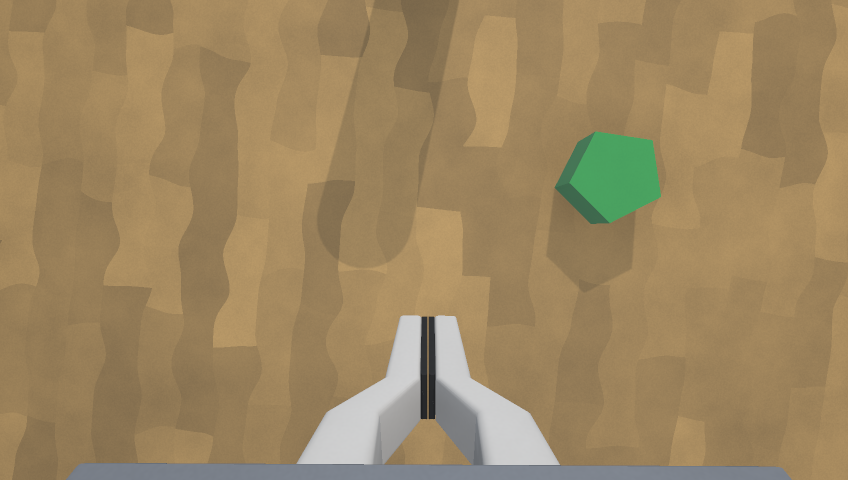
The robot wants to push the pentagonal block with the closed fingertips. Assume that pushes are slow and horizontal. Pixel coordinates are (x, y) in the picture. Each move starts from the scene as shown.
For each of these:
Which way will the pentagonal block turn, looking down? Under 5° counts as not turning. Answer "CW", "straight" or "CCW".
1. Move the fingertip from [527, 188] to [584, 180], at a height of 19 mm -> straight
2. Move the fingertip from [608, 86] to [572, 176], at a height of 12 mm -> CCW
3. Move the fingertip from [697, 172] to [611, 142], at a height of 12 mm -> CCW
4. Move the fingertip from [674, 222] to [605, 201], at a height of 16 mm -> CW
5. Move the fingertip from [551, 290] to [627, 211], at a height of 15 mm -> CCW
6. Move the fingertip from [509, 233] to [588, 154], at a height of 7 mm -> CW
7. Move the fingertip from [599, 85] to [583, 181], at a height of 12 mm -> CCW
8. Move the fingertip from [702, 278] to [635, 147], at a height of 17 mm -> CCW
